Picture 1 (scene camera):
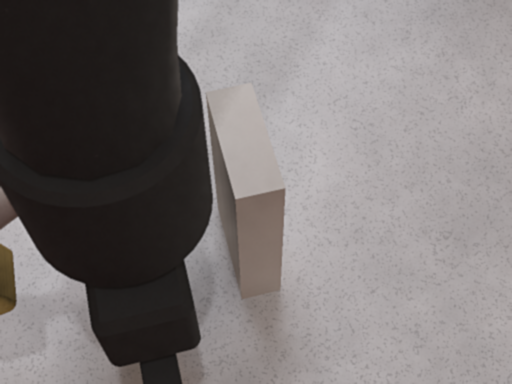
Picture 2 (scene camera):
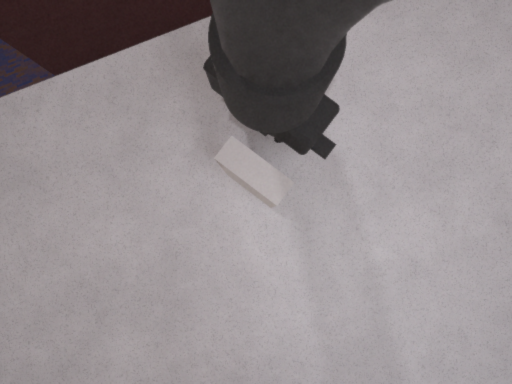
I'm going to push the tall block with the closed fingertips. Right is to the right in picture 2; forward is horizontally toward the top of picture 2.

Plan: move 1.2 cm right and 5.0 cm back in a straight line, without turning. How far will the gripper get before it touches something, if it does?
About 2.9 cm
